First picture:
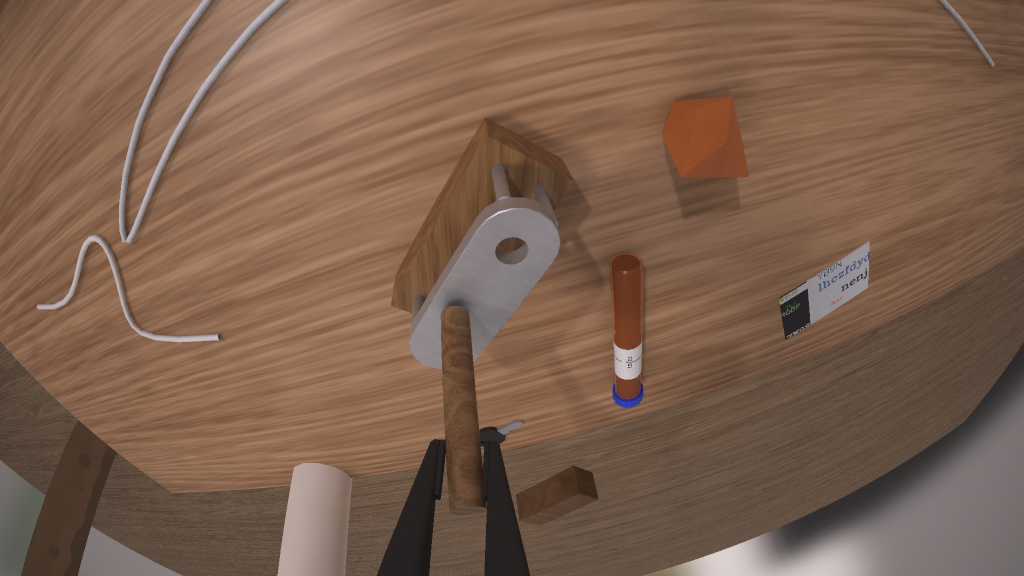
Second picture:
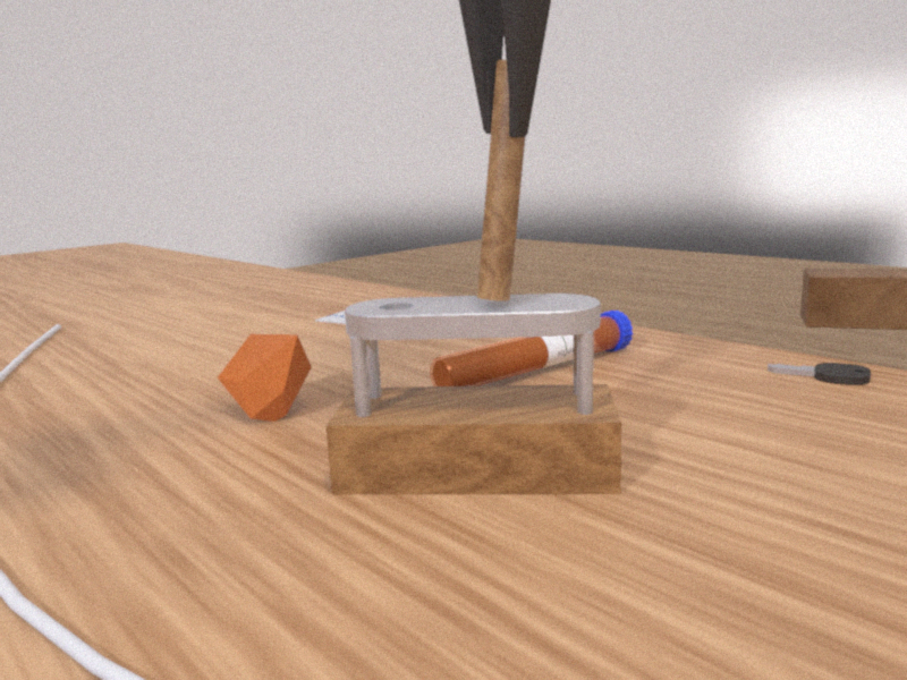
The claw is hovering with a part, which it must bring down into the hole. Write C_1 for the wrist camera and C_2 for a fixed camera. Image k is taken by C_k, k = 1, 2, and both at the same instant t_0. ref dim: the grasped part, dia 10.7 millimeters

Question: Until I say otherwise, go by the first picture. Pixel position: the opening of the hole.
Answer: (511, 251)

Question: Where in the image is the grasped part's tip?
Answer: (455, 315)

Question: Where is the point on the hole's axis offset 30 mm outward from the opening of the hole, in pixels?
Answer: (523, 311)

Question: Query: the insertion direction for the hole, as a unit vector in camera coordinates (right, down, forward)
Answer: [-0.11, -0.64, 0.76]

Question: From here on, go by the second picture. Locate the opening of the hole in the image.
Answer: (396, 306)

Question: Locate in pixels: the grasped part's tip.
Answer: (493, 298)

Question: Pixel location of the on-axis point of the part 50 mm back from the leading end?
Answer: (508, 137)

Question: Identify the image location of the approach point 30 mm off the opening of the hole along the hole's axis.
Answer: (390, 214)

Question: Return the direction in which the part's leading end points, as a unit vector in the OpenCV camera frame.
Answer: [-0.08, 0.98, 0.17]

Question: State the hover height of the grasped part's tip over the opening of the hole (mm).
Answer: 2.7 mm

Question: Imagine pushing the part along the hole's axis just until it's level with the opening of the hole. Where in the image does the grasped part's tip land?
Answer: (493, 307)

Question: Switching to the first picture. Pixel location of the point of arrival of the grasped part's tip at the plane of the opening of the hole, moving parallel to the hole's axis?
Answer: (455, 310)

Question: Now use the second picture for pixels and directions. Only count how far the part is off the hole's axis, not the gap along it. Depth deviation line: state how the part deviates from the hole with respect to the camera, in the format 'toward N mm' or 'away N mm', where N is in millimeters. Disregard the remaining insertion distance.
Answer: toward 8.6 mm

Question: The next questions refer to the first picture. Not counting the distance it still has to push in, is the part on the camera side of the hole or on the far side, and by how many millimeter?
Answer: On the far side, 24.4 mm.

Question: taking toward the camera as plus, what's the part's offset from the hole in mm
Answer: -24.4 mm
